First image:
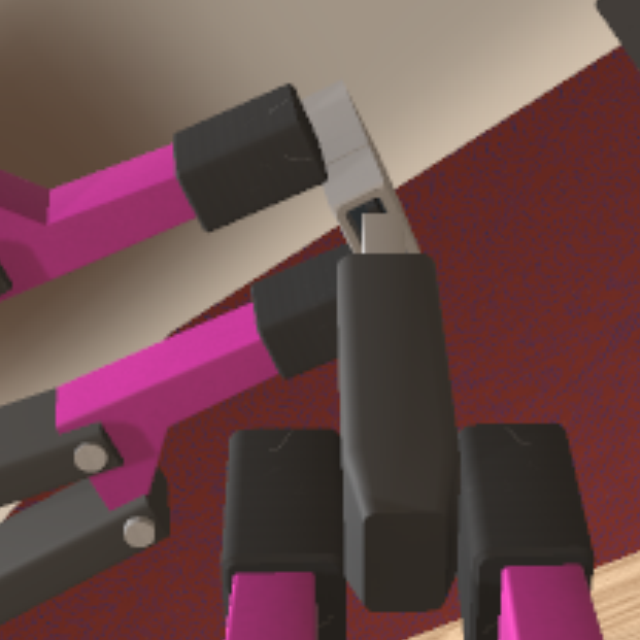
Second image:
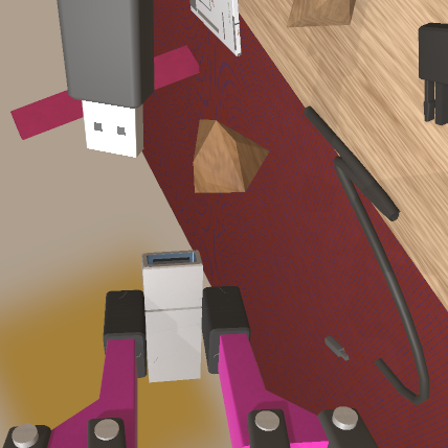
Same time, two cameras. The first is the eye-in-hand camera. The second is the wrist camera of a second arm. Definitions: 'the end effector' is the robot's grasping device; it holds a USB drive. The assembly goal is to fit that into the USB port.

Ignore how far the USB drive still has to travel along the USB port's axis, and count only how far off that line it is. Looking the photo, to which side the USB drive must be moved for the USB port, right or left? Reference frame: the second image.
Right

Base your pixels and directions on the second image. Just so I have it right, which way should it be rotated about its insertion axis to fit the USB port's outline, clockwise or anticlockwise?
Anticlockwise

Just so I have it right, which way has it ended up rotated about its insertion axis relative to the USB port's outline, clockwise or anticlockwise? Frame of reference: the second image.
Clockwise

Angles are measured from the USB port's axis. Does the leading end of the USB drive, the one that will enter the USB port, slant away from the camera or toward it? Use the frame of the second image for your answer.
away
